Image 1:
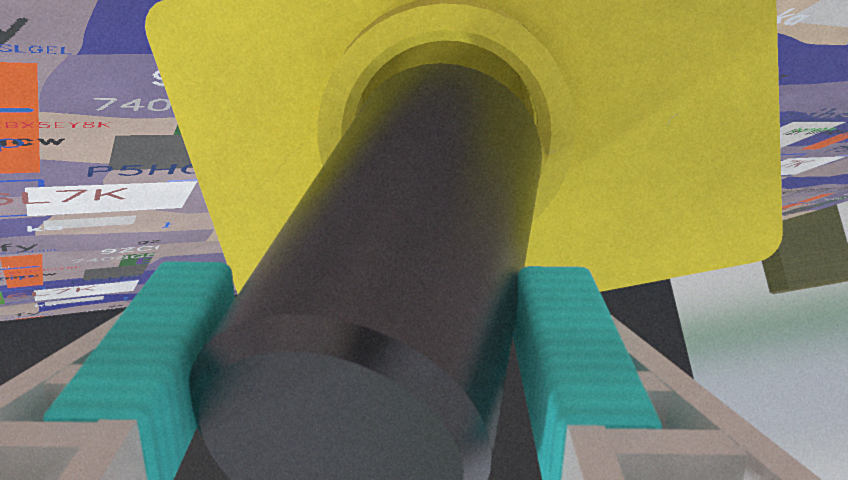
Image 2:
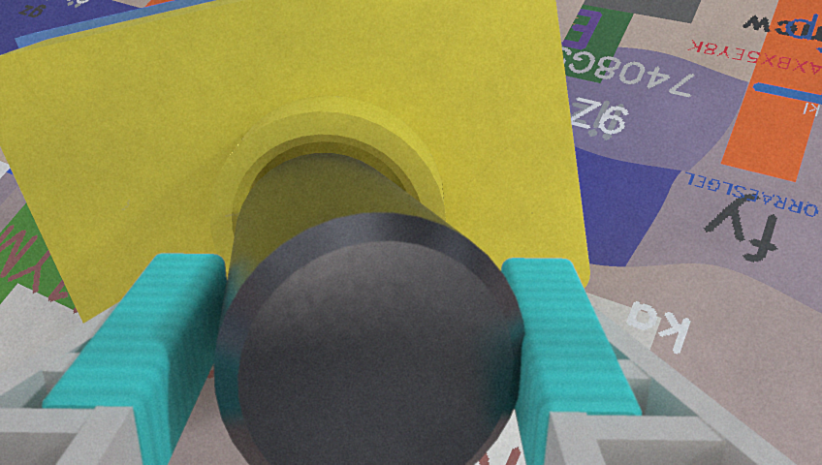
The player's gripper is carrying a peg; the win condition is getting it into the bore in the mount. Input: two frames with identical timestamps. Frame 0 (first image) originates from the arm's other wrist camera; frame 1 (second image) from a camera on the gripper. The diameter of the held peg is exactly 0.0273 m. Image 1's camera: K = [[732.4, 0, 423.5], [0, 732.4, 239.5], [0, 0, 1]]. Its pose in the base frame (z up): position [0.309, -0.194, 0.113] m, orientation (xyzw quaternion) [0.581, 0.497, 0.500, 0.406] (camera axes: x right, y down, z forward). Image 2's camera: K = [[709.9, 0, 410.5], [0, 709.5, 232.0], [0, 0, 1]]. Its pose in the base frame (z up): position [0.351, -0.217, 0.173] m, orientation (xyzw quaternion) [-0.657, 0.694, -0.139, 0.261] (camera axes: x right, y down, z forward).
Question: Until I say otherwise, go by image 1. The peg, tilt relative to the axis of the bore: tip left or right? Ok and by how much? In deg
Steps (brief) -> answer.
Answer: Tip at (448,147)
50 mm back along its center line: (348,401)
If it were straight, that would be at (466,313)
The difference has a component of 130.6 px left
At about 11.44 px/mm, that's 130.6 / 11.44 = 11.4 mm
Its tail end leans asin(11.4 / 50) = 13° that way, so its tip points right
=> 13 degrees right
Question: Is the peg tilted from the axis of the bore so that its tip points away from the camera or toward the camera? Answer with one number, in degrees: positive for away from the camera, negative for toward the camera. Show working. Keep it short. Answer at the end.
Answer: Tip at (448,147)
50 mm back along its center line: (348,401)
If it were straight, that would be at (466,313)
The difference has a component of 89.8 px away from the camera
At about 9.87 px/mm, that's 89.8 / 9.87 = 9.1 mm
Its tail end leans asin(9.1 / 50) = 10° that way, so its tip points toward the camera
=> -10
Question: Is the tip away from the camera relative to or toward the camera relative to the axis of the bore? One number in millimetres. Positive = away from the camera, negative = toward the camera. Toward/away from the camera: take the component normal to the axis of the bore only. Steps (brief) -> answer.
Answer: Image 1: tip at (448,147), bore at (446,138)
Image 2: tip at (323,237), bore at (328,227)
Let g be the gap along the axis, d the offset away from image 1's camera, and s the offset to the right in image 1
s ≈ 0.2 mm
In image 1 it looks 1.4 mm out along the axis: 0.26 g + 0.97 d = 1.4
In image 2 it looks 1.7 mm out along the axis: 0.42 g - 0.84 d + 0.35 s = 1.7
Solving: g = 4.4 mm, d = 0.3 mm
=> 0.3
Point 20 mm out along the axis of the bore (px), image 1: (450,179)
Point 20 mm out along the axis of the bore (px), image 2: (312,285)
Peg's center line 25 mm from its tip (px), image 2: (340,278)
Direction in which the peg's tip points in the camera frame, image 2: [-0.20, -0.20, 0.96]
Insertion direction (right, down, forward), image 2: [0.00, -0.41, 0.91]
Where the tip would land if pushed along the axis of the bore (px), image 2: (326,226)
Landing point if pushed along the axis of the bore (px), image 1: (447,139)
